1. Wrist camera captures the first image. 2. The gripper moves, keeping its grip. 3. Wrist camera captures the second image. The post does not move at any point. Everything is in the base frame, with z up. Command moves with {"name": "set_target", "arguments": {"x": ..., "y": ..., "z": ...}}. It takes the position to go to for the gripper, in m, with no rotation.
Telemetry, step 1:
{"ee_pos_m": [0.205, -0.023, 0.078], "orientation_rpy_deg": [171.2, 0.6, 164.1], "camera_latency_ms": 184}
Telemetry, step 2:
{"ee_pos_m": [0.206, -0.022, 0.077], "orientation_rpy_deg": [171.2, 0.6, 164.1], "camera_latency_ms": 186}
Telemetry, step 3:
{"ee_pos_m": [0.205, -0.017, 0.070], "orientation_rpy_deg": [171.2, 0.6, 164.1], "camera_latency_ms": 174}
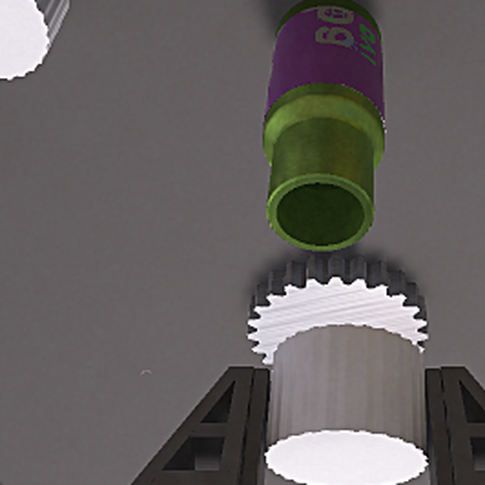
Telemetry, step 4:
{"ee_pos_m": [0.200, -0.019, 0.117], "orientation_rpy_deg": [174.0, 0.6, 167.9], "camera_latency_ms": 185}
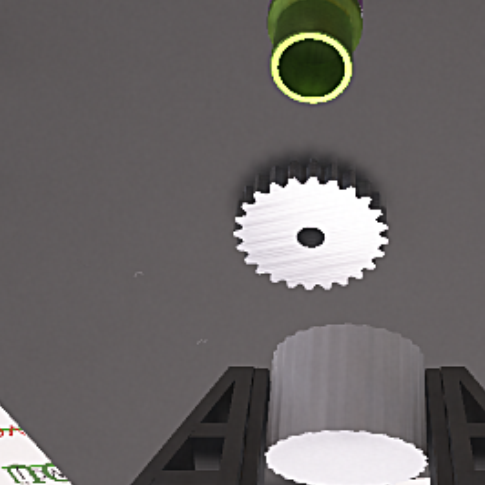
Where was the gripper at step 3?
[0.205, -0.017, 0.070]
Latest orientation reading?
[174.0, 0.6, 167.9]
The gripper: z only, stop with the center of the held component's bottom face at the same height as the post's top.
{"name": "set_target", "arguments": {"x": 0.200, "y": -0.019, "z": 0.051}}
